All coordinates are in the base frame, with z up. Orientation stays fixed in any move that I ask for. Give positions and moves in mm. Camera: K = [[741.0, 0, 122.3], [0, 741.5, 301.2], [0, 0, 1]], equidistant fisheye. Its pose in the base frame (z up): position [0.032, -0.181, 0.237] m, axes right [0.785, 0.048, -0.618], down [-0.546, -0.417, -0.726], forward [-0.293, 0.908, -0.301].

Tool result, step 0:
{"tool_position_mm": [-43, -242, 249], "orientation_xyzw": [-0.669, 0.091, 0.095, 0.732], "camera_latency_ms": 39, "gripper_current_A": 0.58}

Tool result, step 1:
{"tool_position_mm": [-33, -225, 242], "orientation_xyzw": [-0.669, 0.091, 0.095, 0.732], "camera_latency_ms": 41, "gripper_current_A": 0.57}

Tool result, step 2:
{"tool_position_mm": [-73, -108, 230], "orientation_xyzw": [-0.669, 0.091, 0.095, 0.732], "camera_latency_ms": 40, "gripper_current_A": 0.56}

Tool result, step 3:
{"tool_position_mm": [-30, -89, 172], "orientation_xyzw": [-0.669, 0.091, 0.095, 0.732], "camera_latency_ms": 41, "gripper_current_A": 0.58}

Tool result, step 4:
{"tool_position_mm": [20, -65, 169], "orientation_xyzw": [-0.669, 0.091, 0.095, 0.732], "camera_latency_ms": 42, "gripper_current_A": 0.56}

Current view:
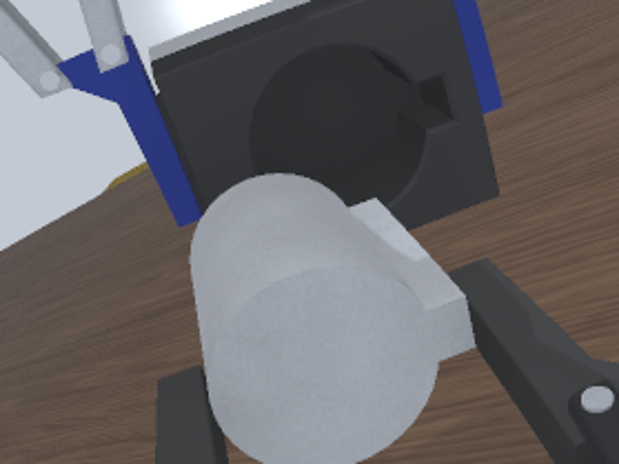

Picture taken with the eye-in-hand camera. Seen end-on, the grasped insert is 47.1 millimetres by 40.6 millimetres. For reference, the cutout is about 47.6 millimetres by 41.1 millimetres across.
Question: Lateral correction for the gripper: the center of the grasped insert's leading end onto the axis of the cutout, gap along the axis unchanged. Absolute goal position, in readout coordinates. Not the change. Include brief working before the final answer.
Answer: Now at [20, -65, 169]
Move by [28, -1, 15]
x: 20 + 28 = 48
y: -65 - 1 = -66
z: 169 + 15 = 184
=> [48, -66, 184]
